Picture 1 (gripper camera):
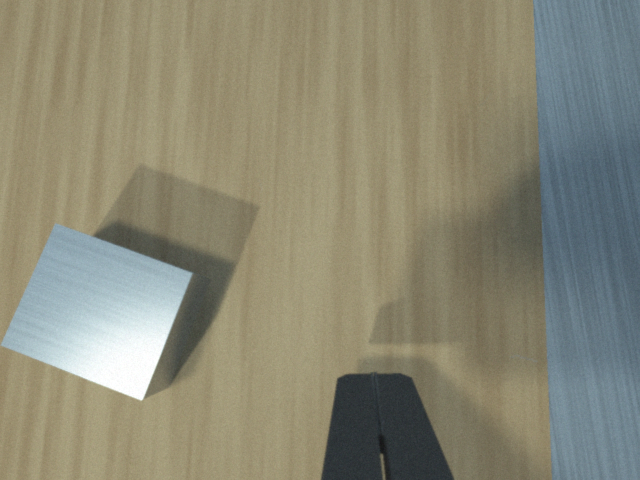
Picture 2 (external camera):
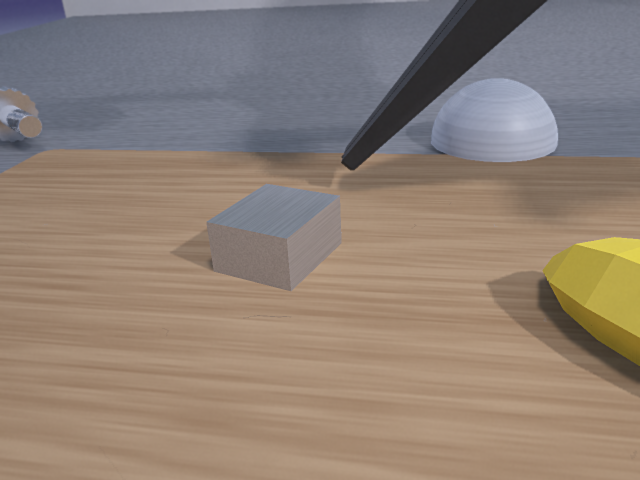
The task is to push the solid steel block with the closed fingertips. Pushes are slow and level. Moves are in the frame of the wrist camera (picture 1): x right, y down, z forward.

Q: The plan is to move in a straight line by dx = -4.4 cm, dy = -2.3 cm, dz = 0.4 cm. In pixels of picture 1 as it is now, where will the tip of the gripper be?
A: (181, 277)

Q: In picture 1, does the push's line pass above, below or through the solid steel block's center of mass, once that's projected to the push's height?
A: Above it

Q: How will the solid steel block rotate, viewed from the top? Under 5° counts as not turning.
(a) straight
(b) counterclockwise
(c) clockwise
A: b

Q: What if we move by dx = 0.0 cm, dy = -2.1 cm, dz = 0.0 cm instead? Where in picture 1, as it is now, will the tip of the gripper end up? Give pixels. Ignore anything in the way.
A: (373, 285)

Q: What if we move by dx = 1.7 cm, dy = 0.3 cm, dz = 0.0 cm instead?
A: (450, 393)
